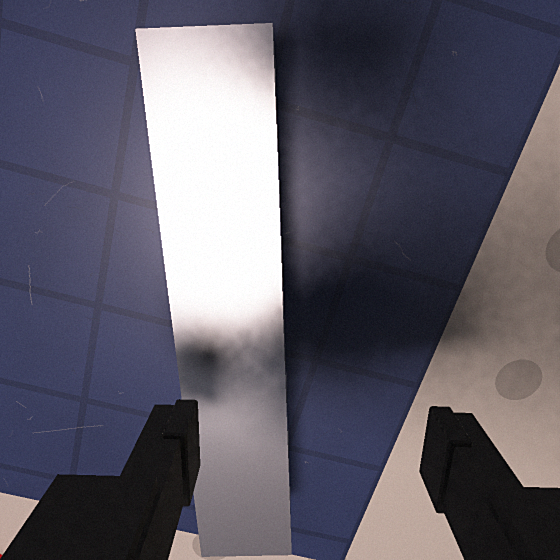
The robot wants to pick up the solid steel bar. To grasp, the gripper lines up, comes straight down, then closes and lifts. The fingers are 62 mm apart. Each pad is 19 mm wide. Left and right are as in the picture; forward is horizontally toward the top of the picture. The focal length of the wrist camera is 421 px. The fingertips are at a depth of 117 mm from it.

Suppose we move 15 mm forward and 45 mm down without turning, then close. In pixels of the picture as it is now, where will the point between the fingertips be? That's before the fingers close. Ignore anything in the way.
(306, 322)

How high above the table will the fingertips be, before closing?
12 mm

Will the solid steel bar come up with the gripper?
No
